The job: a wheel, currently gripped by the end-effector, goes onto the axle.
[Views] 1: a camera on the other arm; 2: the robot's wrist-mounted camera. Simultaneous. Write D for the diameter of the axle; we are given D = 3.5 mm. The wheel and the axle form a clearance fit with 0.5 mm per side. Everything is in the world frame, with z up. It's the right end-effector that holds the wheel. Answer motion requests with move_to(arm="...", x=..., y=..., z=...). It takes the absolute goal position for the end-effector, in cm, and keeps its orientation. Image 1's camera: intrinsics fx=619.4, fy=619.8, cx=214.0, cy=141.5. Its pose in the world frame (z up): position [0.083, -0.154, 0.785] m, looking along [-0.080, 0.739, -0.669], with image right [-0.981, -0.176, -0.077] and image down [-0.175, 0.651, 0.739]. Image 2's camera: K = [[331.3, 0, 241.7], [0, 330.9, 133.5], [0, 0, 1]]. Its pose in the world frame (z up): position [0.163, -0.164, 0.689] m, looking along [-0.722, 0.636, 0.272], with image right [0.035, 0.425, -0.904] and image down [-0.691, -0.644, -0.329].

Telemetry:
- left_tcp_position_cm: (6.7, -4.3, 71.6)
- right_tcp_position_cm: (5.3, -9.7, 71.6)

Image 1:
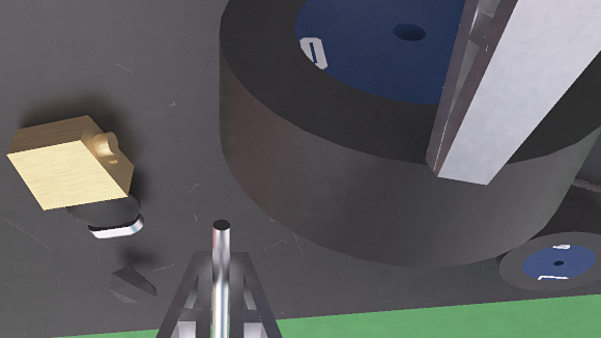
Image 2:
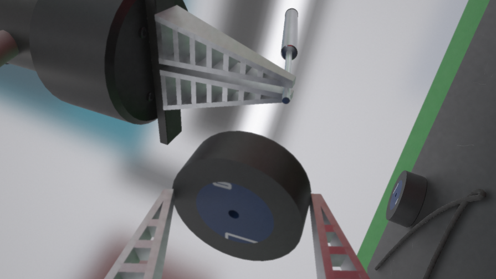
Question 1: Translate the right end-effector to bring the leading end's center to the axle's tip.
move_to(arm="right", x=7.3, y=-6.3, z=71.5)
